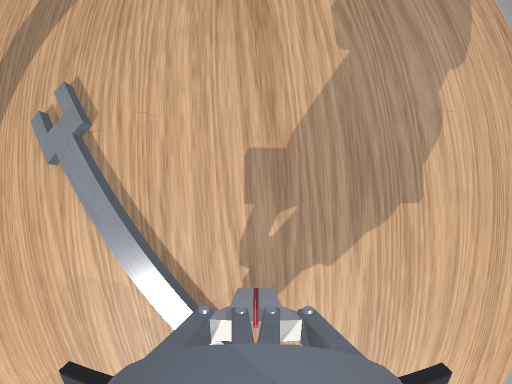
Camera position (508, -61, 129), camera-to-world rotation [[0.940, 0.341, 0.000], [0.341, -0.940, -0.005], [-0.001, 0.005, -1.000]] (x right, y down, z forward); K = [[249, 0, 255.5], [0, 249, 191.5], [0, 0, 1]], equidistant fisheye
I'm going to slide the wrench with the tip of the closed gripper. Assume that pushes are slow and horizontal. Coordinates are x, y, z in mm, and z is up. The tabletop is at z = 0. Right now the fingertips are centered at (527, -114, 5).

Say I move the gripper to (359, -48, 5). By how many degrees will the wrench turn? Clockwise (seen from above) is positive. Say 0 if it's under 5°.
-10
